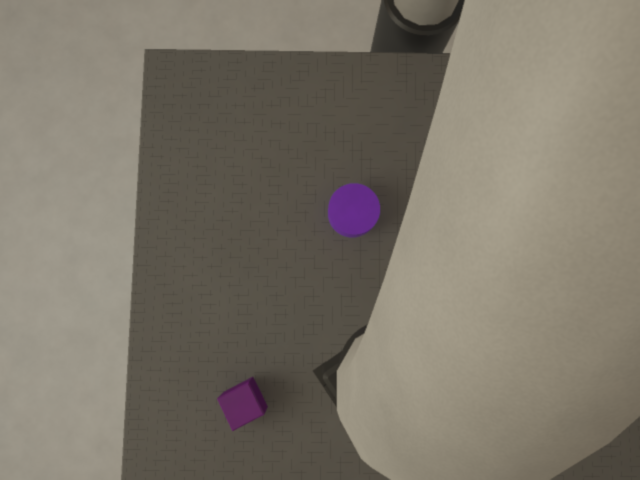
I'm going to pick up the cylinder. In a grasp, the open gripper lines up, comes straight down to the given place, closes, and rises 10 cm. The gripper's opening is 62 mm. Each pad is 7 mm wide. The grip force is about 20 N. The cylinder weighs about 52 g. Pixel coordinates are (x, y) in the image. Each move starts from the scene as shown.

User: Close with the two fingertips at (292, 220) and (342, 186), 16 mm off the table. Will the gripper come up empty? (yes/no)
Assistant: yes

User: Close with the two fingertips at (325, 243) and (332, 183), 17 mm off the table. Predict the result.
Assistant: It slips out as the fingers close.

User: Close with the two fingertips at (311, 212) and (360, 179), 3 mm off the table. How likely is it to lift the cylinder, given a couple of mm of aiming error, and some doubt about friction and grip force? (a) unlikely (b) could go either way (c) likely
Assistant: b

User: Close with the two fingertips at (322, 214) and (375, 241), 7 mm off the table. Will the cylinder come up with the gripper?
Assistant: Yes

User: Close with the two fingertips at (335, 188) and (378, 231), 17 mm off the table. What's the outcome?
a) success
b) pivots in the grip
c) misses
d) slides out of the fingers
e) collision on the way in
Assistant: a

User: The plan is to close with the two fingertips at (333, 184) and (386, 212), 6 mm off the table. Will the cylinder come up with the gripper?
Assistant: Yes

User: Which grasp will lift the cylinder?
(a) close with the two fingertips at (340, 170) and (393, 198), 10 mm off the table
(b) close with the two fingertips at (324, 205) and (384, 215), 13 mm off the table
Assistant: (b)
